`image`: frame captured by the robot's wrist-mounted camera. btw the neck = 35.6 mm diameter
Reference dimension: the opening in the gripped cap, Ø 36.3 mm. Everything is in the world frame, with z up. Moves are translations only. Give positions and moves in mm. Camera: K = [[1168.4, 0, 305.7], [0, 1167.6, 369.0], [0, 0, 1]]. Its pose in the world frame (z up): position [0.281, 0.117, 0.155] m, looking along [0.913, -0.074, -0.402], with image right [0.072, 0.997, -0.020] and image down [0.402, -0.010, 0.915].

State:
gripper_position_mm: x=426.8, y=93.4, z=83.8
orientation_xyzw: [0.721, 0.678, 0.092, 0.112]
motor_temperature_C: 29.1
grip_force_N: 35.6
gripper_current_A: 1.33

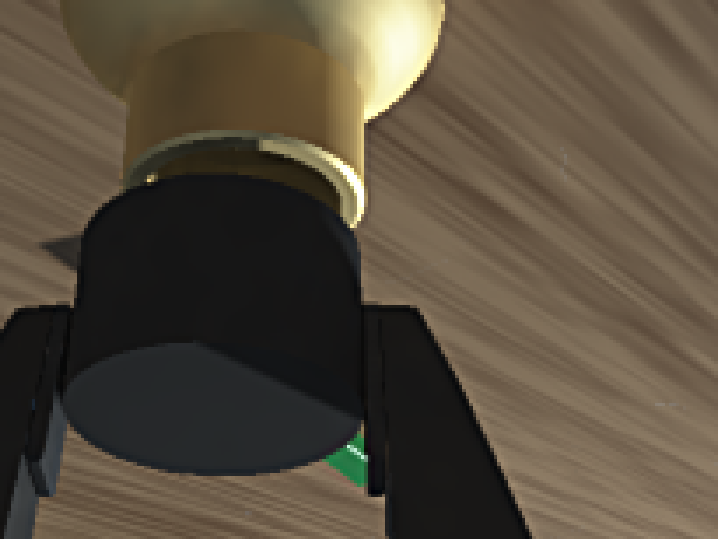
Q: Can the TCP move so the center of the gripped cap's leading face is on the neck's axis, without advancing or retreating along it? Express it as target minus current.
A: x=-0.2, y=2.7, z=0.0

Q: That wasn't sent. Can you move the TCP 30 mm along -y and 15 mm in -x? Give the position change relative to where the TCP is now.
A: x=-15.0, y=-30.0, z=0.0
